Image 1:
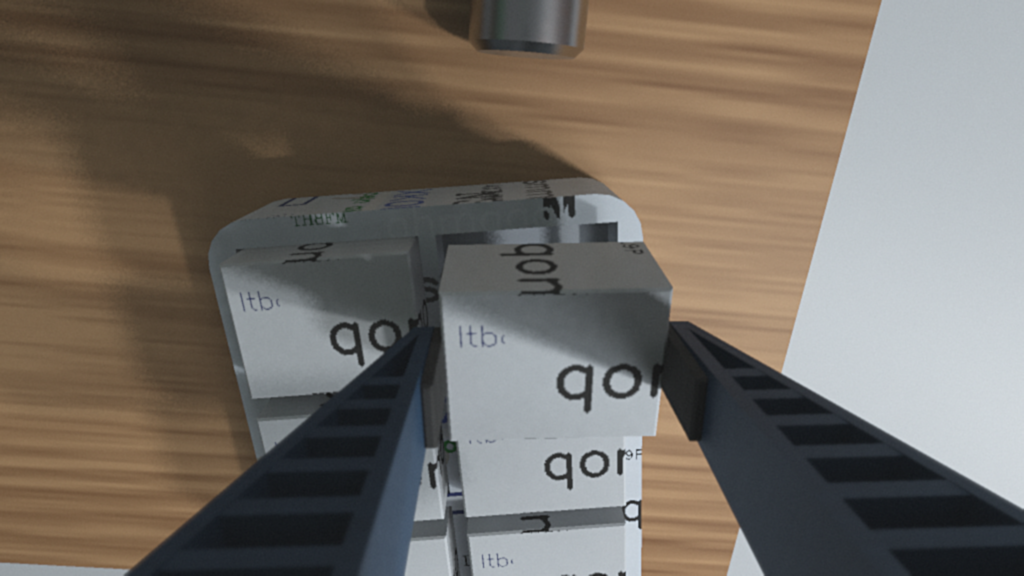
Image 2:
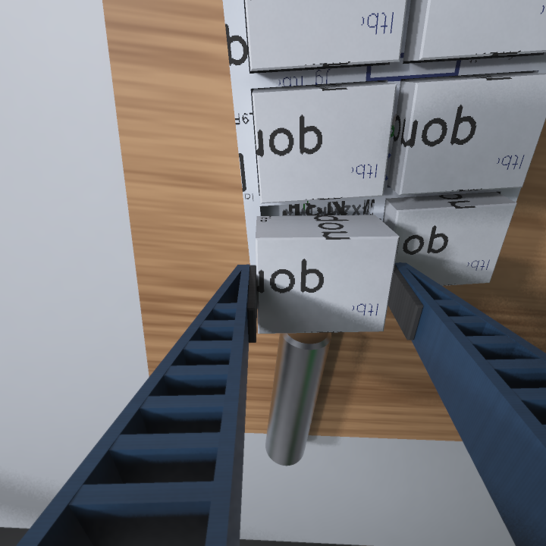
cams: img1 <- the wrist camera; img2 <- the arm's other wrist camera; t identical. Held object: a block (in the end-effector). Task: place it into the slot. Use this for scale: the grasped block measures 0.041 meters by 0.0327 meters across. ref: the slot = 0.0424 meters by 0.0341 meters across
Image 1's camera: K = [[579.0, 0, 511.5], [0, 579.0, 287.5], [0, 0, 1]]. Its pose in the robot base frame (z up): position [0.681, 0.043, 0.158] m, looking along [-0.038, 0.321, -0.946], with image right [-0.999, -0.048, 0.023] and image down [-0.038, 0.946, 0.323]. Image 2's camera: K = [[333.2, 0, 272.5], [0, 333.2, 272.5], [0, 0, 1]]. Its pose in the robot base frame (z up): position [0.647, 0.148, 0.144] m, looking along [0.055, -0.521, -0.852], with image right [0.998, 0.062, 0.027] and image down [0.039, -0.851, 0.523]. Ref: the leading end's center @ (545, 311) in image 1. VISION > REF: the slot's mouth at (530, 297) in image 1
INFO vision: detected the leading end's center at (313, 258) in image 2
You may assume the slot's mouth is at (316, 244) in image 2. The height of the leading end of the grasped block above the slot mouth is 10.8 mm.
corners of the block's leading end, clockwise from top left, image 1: (451, 246), (640, 243), (628, 369), (458, 372)
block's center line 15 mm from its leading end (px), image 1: (550, 345)
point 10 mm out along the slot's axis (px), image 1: (533, 312)
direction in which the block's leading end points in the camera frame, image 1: [-0.02, -0.43, 0.90]
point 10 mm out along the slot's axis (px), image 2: (320, 256)
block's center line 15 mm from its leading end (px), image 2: (319, 276)
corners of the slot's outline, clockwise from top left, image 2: (259, 206), (374, 199), (366, 277), (265, 283)
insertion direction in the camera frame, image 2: [-0.03, -0.52, 0.85]
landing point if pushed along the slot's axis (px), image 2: (310, 245)
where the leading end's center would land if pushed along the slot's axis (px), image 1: (541, 294)

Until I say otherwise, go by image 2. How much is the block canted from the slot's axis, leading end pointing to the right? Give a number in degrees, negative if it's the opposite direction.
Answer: -2

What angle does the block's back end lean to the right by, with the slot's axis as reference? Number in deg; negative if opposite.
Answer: 2

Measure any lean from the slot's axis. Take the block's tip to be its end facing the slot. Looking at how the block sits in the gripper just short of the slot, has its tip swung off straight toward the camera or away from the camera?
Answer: Its tip has swung 6° away from the camera.

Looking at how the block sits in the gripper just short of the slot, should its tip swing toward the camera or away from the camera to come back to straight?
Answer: Its tip should swing 6° toward the camera.

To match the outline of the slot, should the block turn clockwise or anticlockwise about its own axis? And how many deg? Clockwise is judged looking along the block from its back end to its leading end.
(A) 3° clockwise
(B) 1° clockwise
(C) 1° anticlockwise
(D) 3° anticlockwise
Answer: D

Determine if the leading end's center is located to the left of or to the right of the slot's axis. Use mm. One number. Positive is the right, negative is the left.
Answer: -2.6

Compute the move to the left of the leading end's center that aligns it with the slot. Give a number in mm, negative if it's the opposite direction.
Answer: -2.6
